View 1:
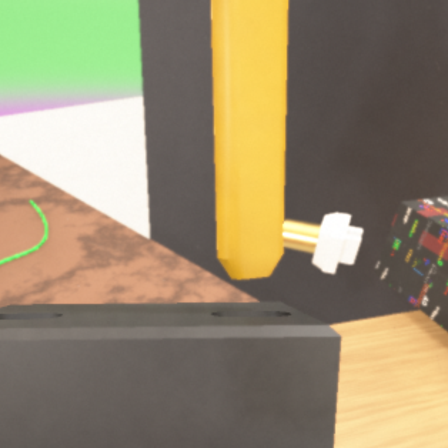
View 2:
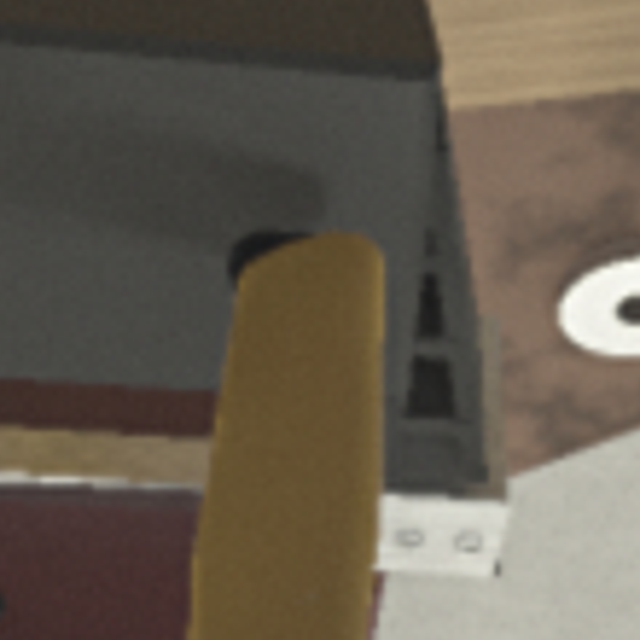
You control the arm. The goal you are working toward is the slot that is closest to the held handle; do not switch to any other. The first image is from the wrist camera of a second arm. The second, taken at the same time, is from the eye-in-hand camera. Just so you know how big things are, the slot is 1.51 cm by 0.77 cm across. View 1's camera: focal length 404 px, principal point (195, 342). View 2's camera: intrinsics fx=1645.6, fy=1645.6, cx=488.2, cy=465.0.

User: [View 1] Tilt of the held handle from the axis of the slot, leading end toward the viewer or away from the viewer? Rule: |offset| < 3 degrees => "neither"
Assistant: Away

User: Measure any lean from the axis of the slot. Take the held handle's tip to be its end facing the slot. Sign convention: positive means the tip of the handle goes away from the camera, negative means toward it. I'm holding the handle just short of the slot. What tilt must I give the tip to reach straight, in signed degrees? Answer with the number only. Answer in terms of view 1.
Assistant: -4.7

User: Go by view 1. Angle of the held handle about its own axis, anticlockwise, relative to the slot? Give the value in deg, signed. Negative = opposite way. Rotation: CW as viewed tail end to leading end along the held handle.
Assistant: 25.5

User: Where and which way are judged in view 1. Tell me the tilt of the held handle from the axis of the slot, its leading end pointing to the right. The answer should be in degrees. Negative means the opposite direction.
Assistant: 1.3

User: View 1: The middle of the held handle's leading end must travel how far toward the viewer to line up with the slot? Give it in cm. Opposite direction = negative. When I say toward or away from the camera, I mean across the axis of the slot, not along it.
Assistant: 0.43

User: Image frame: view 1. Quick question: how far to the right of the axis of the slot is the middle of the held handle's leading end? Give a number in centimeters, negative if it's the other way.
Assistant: -0.02
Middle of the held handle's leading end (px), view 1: (250, 276)
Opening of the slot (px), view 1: (250, 313)
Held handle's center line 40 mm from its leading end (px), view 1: (250, 33)
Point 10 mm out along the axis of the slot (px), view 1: (252, 259)
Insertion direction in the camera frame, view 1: [0.01, 0.98, 0.21]
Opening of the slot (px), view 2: (304, 270)
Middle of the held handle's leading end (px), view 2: (312, 256)
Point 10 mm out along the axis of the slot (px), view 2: (304, 312)
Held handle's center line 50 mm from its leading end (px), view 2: (283, 588)
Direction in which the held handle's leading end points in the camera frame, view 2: [-0.05, -0.56, 0.83]
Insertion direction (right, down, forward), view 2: [-0.09, -0.49, 0.86]
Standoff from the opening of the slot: 0.66 cm
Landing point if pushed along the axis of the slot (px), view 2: (312, 229)
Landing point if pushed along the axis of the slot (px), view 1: (249, 310)

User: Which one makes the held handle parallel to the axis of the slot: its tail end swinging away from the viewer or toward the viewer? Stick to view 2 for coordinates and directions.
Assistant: Toward

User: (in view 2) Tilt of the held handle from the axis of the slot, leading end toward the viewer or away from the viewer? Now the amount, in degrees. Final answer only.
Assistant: Toward, 4.3 degrees
